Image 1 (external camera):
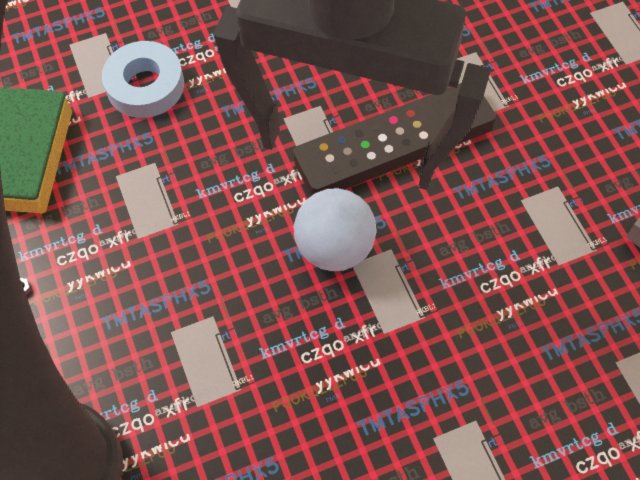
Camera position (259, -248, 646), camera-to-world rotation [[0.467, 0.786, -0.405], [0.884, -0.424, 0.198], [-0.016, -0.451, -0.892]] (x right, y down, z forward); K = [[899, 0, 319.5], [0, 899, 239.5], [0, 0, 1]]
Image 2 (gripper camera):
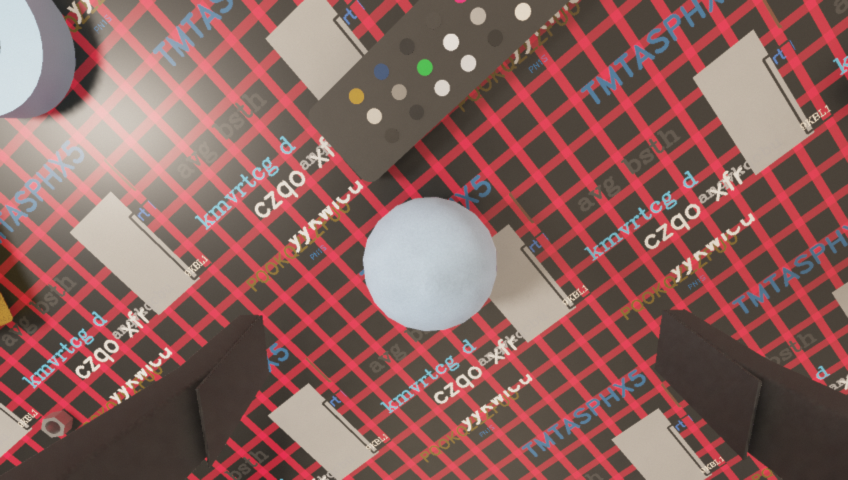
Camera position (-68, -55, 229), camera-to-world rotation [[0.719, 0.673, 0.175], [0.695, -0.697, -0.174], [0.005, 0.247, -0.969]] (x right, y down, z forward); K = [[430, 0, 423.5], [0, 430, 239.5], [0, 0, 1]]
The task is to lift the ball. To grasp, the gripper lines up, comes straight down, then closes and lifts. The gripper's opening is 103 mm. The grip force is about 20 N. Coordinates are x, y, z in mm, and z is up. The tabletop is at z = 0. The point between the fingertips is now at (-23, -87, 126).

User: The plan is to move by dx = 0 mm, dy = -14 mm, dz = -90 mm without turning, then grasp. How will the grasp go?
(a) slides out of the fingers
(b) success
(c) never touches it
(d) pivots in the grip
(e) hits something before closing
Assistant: b

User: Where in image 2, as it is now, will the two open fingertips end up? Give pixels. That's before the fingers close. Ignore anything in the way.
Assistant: (313, 272) and (532, 269)
